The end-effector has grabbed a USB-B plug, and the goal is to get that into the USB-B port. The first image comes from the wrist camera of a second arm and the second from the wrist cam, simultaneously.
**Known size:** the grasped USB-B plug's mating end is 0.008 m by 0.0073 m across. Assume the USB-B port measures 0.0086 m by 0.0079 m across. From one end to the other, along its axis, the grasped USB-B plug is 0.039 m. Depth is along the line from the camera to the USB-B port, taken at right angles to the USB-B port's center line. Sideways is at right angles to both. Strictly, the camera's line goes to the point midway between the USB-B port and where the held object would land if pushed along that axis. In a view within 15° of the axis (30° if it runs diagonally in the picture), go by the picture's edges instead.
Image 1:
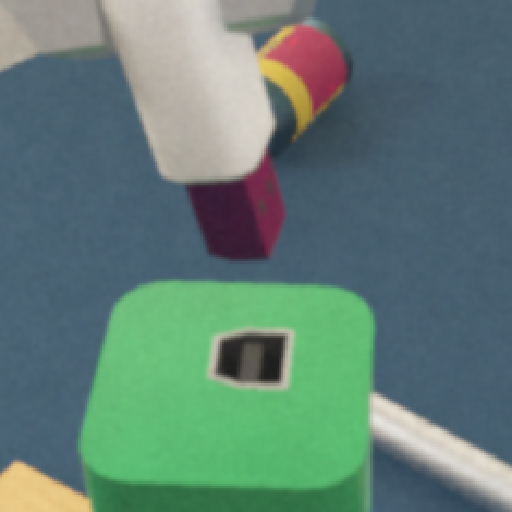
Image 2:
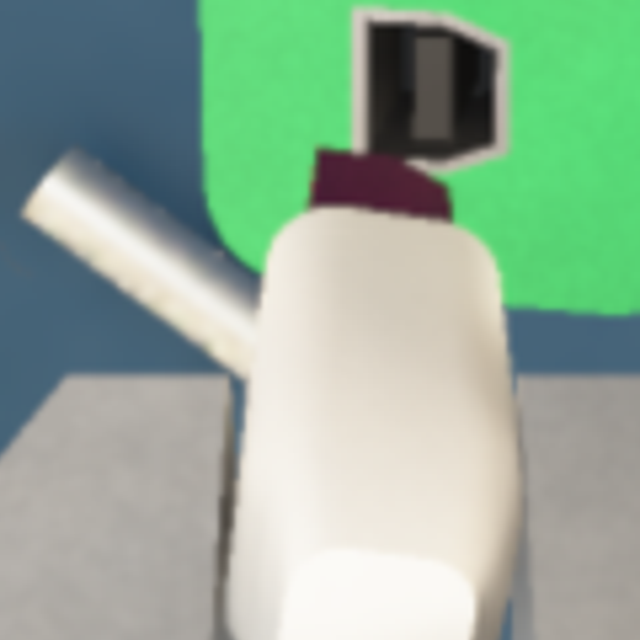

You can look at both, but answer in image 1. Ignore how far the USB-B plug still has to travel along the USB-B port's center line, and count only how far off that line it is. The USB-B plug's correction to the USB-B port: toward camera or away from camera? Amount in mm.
Toward camera, 1.5 mm.
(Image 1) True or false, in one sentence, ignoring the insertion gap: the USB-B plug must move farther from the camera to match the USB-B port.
False, it must not move farther from the camera.
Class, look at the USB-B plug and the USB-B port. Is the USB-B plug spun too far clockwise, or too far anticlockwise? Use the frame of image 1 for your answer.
clockwise
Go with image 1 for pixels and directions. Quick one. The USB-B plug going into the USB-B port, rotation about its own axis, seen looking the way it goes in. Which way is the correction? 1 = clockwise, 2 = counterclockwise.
2
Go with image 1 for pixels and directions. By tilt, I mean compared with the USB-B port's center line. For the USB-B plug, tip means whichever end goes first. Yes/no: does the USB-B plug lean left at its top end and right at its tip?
yes
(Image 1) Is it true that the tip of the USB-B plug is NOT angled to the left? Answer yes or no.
yes
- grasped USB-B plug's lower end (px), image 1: (246,239)
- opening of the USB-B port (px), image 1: (250,357)
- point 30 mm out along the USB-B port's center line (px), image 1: (238,143)
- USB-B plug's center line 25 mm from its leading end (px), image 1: (184,42)
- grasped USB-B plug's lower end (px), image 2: (373,223)
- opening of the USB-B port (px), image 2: (430,92)
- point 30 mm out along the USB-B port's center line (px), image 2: (316,306)
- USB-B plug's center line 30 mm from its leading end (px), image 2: (374,519)
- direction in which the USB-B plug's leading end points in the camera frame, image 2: [0.00, -0.28, 0.96]
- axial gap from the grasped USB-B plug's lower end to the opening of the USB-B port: 1.63 cm
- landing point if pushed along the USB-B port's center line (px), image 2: (428,117)
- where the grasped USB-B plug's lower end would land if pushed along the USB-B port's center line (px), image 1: (252,348)
